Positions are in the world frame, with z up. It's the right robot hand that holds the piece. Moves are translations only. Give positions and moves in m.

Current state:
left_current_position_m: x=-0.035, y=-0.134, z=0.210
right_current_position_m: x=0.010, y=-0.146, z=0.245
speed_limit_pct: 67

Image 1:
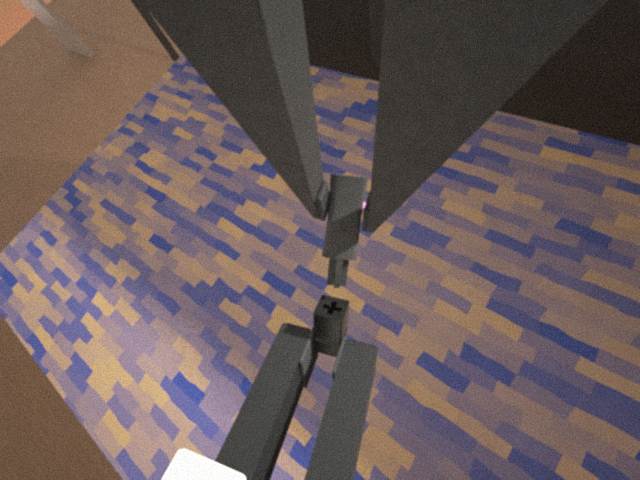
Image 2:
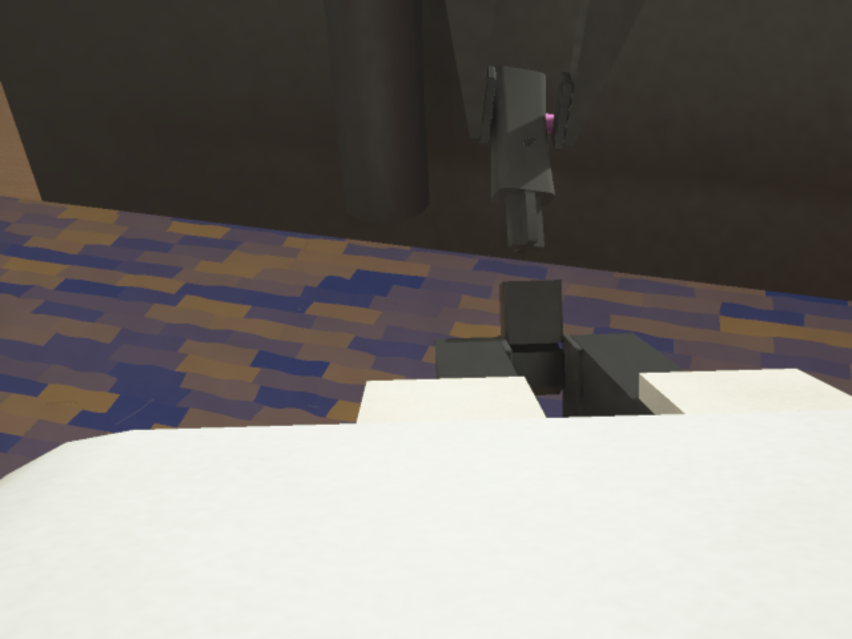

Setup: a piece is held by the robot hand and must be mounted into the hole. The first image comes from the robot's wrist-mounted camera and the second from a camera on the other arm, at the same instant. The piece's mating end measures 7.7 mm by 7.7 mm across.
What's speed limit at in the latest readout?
67%

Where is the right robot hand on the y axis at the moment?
-0.146
